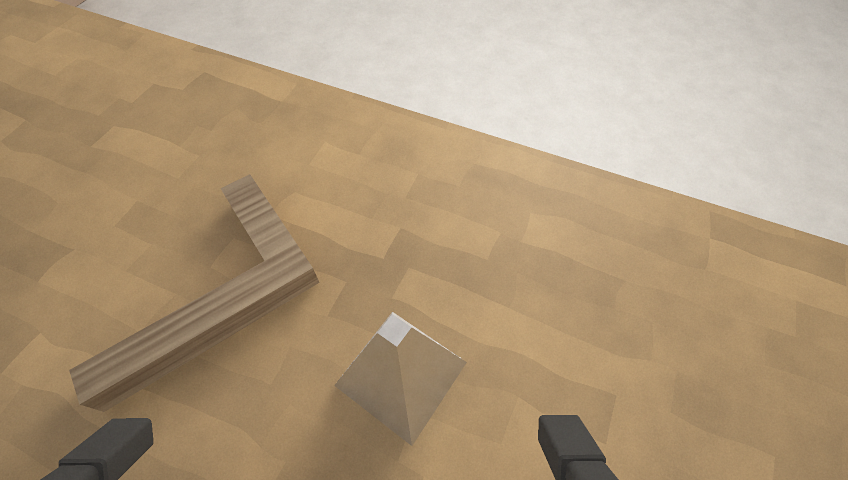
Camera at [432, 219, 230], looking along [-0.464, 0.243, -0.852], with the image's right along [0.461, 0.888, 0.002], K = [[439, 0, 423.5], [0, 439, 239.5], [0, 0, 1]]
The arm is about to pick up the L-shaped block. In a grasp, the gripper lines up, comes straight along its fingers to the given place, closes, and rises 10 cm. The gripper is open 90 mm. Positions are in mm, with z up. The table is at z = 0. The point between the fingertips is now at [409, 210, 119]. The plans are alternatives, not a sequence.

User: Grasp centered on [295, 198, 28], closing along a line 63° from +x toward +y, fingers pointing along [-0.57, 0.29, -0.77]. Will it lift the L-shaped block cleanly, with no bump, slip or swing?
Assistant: No.

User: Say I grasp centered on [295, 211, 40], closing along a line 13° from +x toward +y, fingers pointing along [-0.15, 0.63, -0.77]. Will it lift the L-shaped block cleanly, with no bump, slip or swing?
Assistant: No
